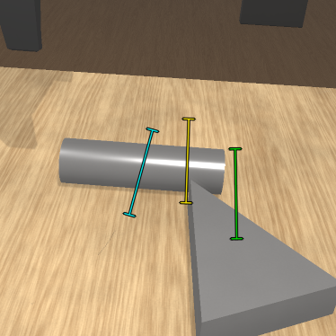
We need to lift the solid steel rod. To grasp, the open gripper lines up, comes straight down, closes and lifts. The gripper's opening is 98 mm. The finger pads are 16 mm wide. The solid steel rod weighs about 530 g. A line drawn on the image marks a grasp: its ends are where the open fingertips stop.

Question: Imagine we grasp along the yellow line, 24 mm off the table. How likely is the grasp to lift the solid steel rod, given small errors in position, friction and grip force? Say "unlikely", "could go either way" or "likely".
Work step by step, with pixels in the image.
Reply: Open fingertips: (186, 202) and (188, 118)
Way in: clear.
The fingers overlap it by 5 mm from their tips.
They meet a corner or a slope.
That's too steep for friction to hold.
Answer: unlikely
